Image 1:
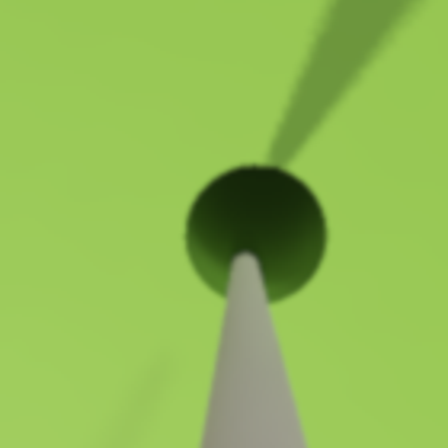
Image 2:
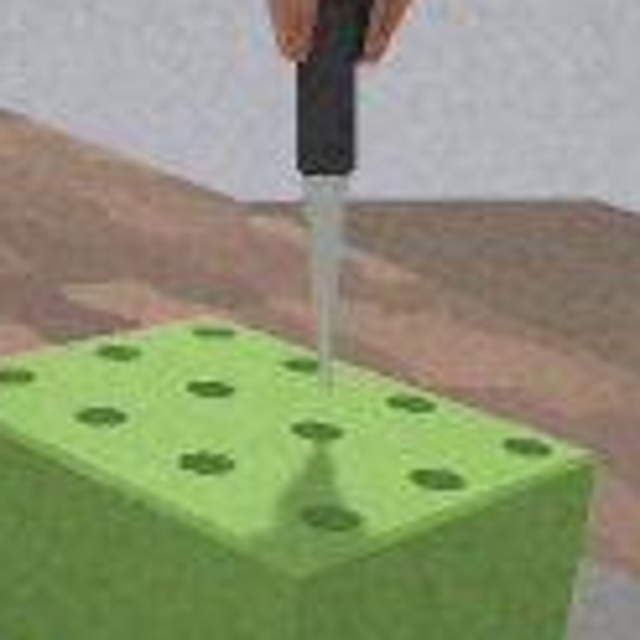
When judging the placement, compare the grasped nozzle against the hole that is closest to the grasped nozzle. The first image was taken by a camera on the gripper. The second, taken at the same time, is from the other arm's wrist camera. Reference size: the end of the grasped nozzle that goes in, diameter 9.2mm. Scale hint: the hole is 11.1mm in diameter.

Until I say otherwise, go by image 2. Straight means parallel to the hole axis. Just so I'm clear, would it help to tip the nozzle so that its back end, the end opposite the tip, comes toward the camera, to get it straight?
Yes
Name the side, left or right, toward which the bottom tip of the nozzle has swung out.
right
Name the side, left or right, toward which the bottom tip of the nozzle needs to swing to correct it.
left
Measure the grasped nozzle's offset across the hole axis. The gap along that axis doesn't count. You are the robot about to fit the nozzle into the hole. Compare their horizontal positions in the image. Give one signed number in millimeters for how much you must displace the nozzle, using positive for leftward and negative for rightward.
+0.6 mm
